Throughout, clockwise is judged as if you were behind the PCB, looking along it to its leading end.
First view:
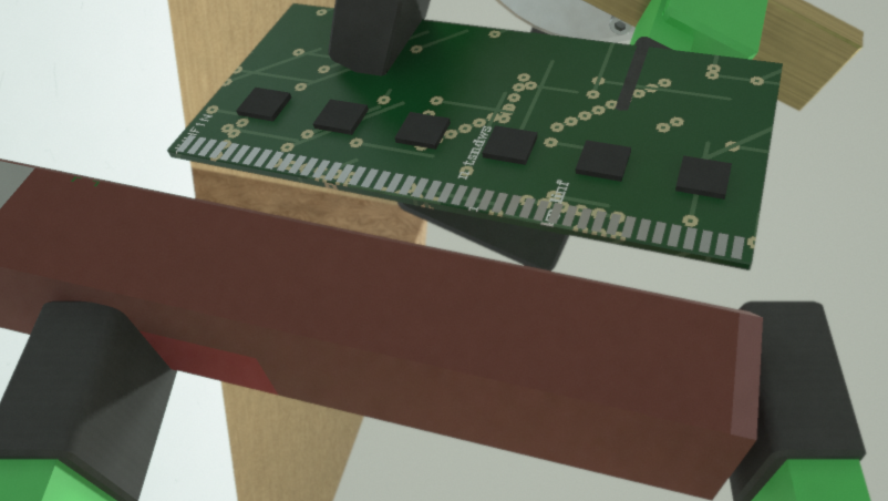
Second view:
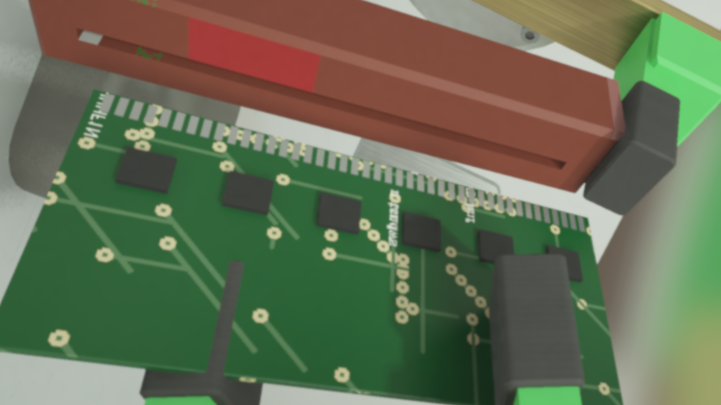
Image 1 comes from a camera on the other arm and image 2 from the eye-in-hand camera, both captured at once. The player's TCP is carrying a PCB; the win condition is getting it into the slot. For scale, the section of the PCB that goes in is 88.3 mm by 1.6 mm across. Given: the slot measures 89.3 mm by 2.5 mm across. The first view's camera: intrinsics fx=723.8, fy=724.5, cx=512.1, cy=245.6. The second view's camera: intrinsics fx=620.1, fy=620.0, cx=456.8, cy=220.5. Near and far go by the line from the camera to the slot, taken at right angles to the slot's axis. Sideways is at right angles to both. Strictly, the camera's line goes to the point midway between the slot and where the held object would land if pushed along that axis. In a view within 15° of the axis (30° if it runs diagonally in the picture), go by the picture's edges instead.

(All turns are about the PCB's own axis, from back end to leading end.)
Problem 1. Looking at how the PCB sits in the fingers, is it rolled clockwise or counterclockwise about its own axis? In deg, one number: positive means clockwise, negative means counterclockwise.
24
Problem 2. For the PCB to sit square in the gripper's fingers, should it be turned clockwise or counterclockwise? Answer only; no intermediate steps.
Counterclockwise
